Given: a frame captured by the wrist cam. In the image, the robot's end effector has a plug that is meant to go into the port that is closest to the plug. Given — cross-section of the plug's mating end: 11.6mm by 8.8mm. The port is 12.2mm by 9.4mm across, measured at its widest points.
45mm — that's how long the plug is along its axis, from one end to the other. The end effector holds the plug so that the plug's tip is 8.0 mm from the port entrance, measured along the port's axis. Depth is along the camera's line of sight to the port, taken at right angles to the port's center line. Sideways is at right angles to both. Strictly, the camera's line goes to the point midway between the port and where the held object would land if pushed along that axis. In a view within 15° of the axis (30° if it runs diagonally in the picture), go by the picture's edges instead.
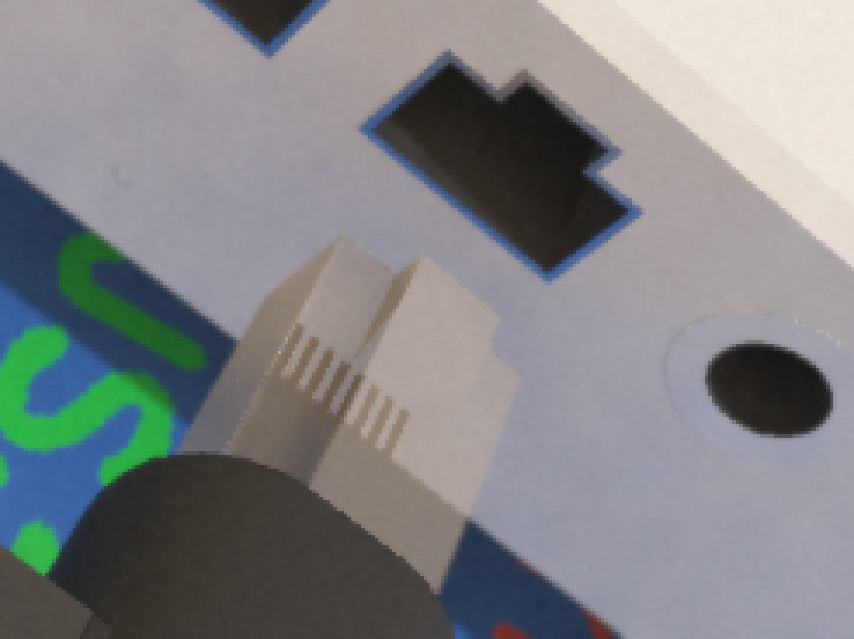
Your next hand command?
Shift the plug 0.9 mm to the right and 5.0 mm nearer to the camera. Then guide it straight in.
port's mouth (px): [500, 170]
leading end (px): [396, 332]
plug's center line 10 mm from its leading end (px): [319, 492]
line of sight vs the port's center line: 46 degrees
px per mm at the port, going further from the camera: 13.9
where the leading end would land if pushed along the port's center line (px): [453, 222]
